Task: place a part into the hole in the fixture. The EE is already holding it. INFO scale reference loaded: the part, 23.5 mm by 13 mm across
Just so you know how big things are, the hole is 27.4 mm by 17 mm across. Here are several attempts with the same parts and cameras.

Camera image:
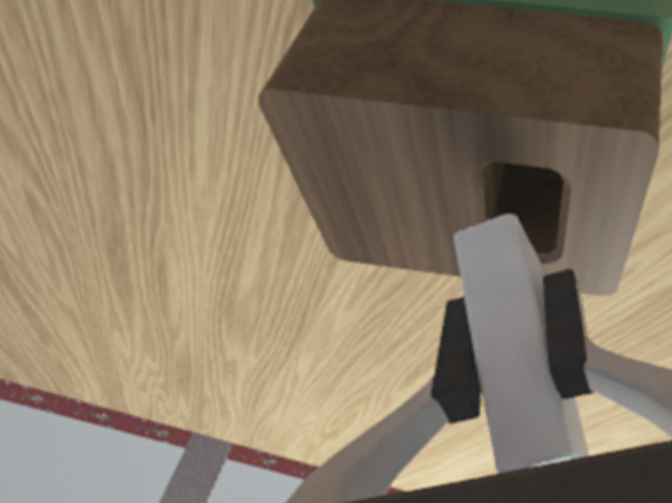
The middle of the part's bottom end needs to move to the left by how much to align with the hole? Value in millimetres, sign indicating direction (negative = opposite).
-3
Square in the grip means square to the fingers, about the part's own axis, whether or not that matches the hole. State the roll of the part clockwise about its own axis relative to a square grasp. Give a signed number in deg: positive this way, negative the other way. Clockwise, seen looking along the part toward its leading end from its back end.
-1
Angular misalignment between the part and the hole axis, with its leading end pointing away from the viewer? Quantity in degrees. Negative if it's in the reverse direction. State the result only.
-3

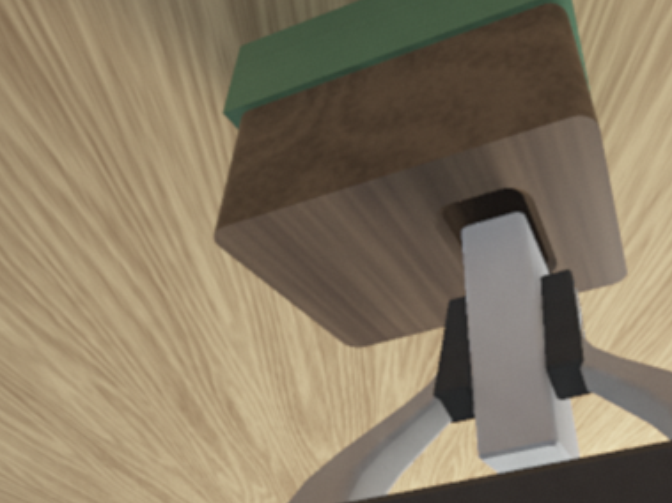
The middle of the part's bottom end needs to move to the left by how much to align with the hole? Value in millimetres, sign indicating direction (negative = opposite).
2
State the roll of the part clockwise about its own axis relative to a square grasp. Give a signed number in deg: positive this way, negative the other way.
0
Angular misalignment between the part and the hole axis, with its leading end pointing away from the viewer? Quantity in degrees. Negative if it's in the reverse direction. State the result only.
0

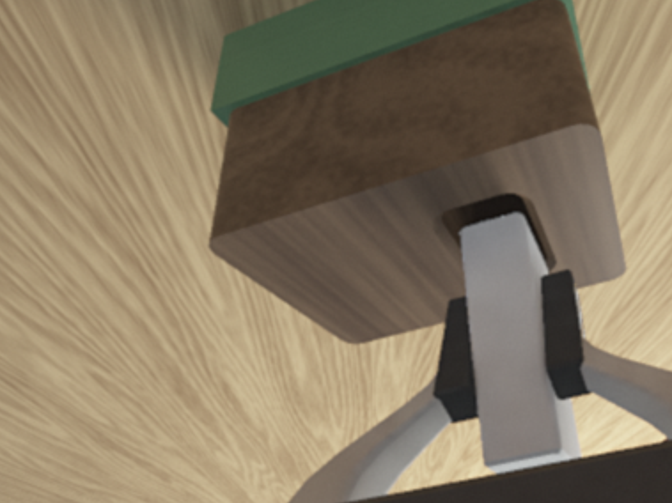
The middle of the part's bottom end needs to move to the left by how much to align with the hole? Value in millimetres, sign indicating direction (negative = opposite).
1
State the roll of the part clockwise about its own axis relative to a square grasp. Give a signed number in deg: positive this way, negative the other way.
0
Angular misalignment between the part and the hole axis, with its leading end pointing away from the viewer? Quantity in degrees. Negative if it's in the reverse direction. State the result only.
0

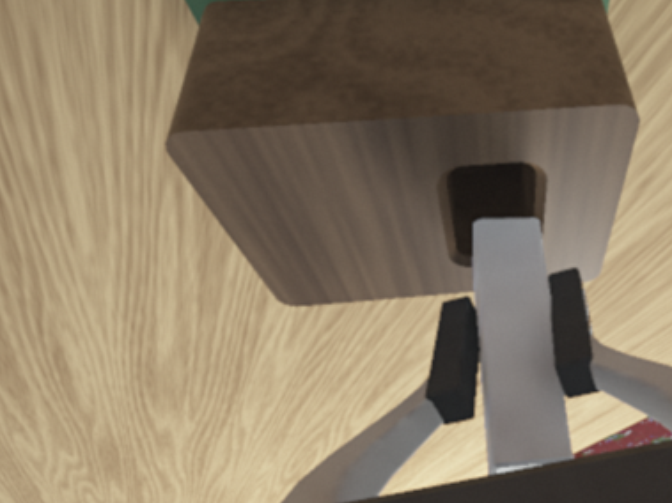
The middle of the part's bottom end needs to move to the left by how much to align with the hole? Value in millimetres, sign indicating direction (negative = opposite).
1
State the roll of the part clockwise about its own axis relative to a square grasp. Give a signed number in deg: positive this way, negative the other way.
20
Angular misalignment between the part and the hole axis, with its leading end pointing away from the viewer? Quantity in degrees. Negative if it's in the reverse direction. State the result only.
-4

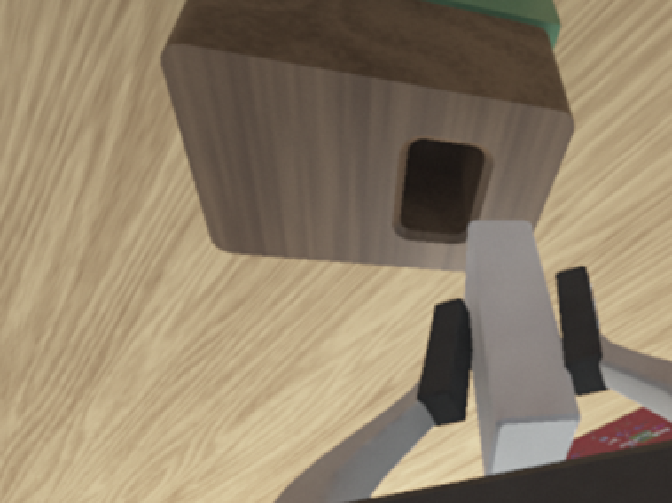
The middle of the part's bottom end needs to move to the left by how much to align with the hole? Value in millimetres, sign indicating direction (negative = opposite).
11
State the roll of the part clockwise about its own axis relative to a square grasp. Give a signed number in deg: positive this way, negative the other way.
24
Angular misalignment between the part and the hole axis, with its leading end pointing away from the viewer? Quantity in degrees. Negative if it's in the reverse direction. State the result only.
6

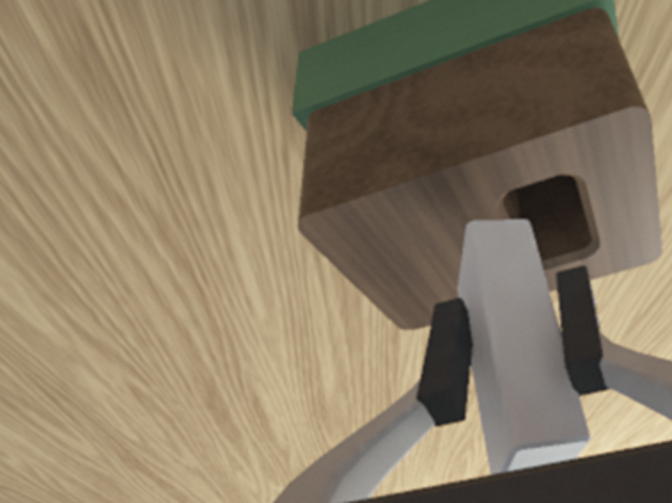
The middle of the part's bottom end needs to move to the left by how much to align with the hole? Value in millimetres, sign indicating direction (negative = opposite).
-14
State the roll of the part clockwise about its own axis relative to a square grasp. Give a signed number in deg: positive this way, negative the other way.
27
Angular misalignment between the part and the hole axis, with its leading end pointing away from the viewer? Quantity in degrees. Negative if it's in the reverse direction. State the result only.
0

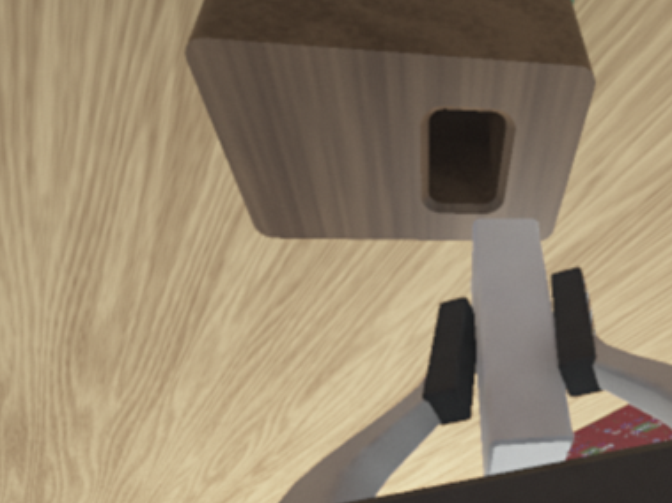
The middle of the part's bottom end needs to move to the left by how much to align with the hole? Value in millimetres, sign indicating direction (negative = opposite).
6
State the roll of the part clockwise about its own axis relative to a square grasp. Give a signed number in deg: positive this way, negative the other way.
22
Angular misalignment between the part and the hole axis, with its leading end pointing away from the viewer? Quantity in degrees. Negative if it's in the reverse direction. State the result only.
2

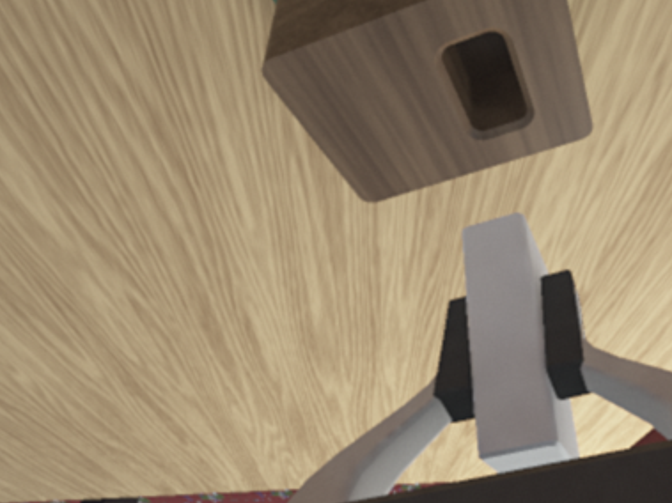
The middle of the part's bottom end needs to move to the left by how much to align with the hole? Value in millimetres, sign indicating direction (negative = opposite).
0
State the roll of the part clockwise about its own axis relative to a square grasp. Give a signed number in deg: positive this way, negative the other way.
0
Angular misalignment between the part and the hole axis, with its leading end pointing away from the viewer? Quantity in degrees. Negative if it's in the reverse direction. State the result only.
0
